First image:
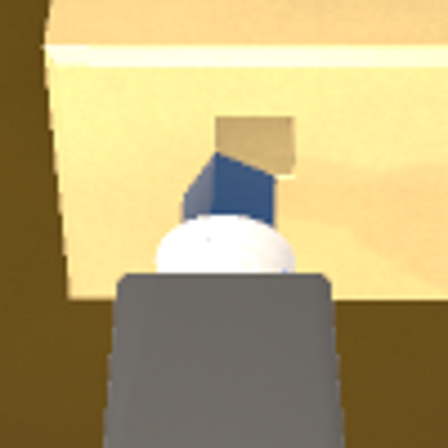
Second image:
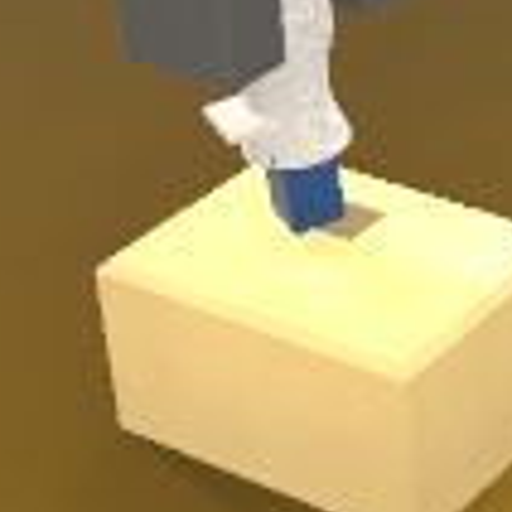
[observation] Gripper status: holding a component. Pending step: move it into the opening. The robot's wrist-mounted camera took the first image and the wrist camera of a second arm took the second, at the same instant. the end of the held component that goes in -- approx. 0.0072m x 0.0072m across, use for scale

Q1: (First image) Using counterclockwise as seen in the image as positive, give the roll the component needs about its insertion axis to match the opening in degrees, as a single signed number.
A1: 28

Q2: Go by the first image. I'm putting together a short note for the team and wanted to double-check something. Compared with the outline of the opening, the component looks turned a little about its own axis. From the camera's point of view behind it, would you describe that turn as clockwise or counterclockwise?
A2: Clockwise

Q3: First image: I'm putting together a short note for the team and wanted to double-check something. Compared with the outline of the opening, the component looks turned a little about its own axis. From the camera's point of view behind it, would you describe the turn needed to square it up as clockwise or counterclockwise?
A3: Counterclockwise

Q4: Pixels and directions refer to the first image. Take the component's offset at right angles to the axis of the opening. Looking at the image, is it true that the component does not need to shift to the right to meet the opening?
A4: No

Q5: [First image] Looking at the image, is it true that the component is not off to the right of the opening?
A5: Yes

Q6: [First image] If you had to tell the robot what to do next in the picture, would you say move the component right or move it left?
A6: I'd say move it right.

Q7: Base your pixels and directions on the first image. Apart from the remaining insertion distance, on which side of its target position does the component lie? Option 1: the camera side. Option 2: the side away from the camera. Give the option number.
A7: 2

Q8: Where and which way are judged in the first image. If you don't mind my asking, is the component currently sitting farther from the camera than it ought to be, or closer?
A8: farther
